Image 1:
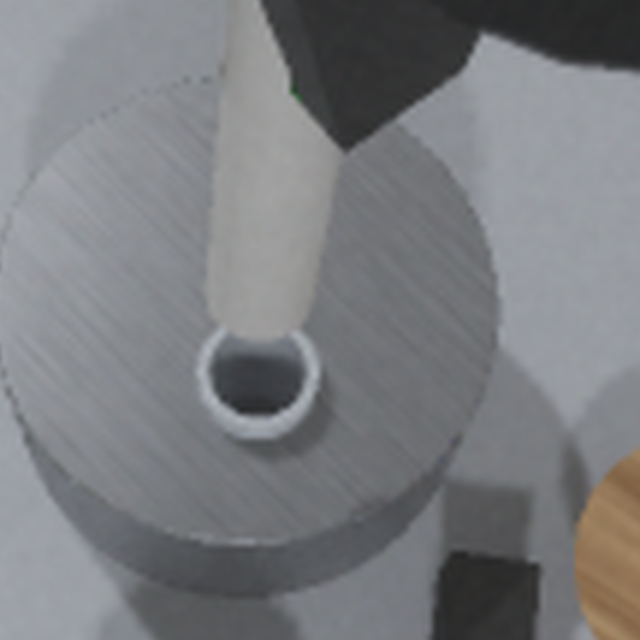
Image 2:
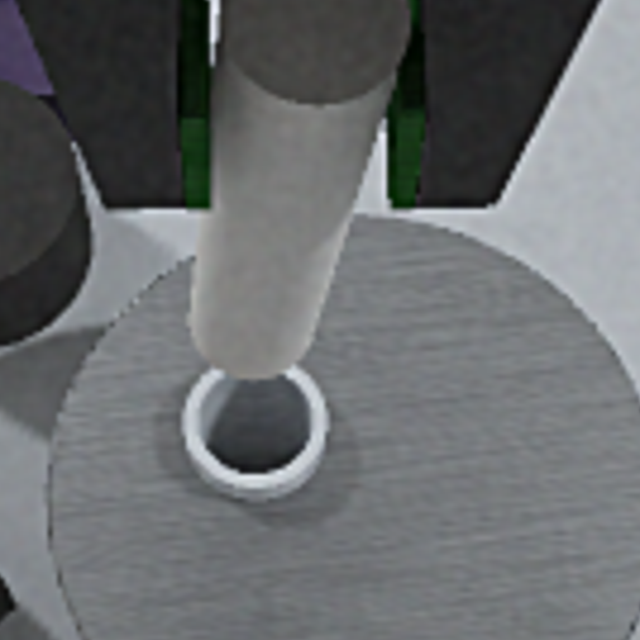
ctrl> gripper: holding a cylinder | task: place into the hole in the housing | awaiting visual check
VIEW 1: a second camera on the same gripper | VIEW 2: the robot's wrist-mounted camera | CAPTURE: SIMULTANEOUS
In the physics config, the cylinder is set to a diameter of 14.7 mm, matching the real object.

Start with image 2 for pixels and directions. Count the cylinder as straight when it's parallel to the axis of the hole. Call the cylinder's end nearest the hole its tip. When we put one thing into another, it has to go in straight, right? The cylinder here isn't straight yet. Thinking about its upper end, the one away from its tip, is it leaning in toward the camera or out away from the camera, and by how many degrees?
In toward the camera, 7 degrees.
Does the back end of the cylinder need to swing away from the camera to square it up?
Yes
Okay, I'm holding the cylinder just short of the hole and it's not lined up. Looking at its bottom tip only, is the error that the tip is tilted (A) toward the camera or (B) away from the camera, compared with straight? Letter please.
B
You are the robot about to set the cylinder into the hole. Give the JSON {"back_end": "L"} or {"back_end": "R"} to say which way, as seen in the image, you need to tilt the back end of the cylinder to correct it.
{"back_end": "L"}
